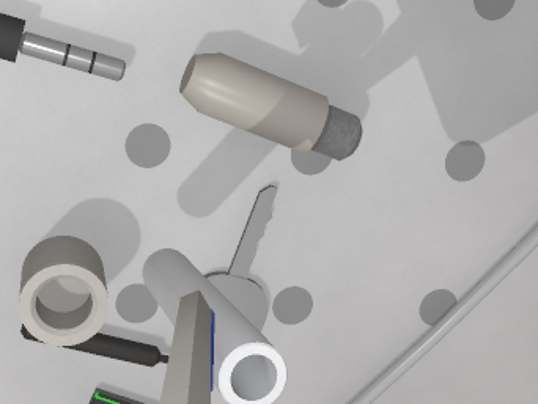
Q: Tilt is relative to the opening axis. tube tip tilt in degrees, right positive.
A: -5

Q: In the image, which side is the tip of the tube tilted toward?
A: Left

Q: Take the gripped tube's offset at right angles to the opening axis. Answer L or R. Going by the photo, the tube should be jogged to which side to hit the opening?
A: L

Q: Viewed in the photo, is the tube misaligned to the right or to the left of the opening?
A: Right

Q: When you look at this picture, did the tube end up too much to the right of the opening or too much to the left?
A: right

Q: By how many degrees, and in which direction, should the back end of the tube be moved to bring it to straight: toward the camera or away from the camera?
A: 7°, away from the camera

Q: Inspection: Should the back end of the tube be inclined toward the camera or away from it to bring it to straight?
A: The back end should be inclined 7° away from the camera.

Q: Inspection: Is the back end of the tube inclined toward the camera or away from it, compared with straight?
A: The back end is inclined 7° toward the camera.

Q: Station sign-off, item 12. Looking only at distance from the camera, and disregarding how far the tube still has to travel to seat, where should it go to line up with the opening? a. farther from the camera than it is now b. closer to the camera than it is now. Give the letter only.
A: a

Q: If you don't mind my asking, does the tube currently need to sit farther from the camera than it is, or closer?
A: farther

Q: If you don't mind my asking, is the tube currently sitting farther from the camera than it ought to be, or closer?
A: closer
